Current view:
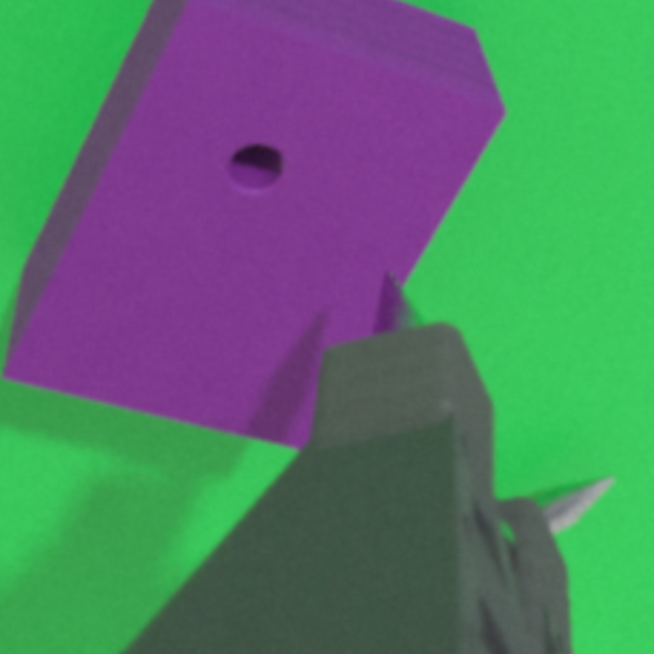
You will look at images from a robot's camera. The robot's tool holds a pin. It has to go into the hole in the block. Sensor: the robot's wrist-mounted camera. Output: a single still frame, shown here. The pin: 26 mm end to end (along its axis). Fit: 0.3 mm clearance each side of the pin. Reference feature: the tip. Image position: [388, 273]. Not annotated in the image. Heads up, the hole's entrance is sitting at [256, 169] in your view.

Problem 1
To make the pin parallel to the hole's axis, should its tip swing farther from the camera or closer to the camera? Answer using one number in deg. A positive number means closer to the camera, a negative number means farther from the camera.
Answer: -3
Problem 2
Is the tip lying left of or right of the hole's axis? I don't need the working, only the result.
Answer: Right
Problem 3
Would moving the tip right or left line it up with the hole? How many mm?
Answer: Left, 9.6 mm
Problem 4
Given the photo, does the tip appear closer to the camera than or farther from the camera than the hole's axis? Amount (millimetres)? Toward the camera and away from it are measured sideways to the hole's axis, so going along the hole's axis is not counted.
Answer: Farther, 5.7 mm
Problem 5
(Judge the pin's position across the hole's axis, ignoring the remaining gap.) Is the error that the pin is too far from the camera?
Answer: Yes
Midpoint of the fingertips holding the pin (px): [451, 463]
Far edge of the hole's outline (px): [259, 191]
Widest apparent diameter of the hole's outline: 56 px
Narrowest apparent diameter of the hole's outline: 45 px
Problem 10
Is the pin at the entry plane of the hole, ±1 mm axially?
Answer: No
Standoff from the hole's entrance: 8.7 mm
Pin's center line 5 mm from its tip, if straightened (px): [396, 317]
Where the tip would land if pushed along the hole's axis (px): [375, 205]
